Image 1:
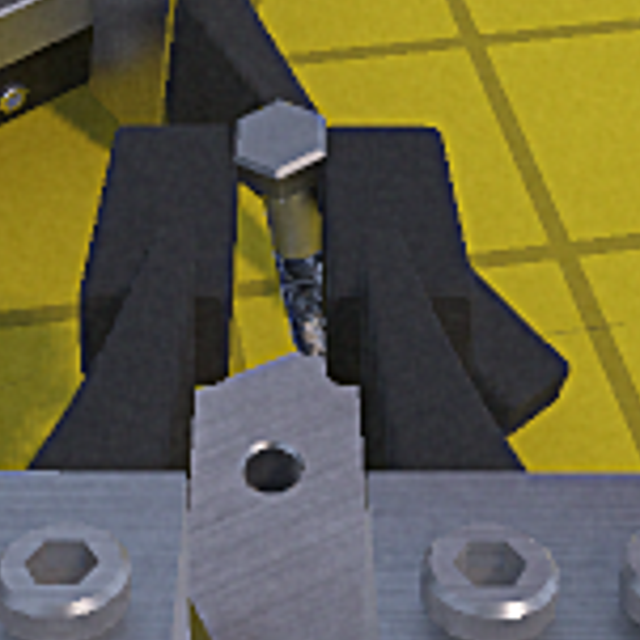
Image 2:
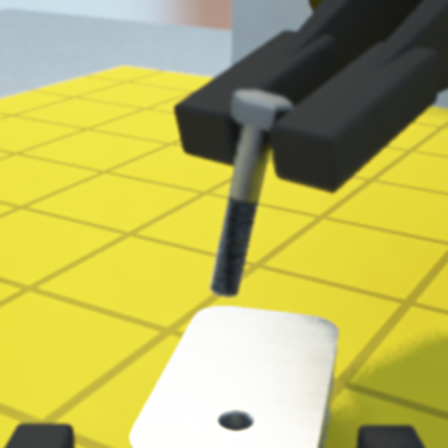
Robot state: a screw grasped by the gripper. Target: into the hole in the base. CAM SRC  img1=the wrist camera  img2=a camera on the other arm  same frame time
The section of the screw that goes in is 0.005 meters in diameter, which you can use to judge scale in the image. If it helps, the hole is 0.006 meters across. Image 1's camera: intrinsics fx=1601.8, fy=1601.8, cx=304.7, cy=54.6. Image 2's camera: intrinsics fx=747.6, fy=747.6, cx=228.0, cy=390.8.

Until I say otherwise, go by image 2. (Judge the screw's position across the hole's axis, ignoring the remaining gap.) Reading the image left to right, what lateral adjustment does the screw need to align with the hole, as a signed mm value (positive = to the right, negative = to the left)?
+2.3 mm
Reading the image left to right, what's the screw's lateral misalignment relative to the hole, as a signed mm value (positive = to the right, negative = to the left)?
-2.3 mm
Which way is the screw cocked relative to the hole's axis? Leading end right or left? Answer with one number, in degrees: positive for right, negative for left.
-11
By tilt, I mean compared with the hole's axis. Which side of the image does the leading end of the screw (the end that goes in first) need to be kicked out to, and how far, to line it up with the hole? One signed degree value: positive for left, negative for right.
-11°
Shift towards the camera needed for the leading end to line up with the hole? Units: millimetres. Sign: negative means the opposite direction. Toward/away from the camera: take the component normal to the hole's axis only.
4.1
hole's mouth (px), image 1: (271, 467)
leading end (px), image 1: (316, 336)
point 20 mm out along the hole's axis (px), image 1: (272, 342)
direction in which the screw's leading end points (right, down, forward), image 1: [0.11, 0.69, 0.71]
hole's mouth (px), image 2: (235, 420)
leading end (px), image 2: (223, 291)
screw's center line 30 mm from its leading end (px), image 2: (264, 99)
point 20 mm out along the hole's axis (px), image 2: (237, 318)
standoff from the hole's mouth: 22.7 mm
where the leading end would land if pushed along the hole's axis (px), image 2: (222, 406)
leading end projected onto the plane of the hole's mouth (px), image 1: (312, 480)
